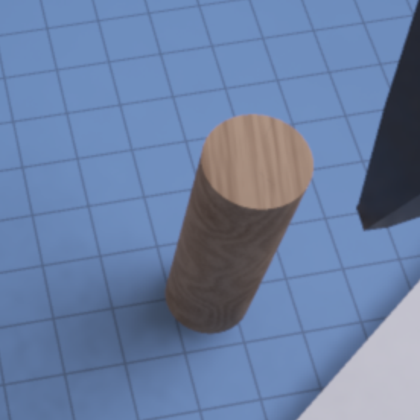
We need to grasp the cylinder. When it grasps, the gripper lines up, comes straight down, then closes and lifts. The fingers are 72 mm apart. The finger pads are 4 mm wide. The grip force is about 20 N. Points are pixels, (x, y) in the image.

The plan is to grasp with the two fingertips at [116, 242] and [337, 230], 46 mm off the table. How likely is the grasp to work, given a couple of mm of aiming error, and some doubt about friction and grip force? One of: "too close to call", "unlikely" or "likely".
likely
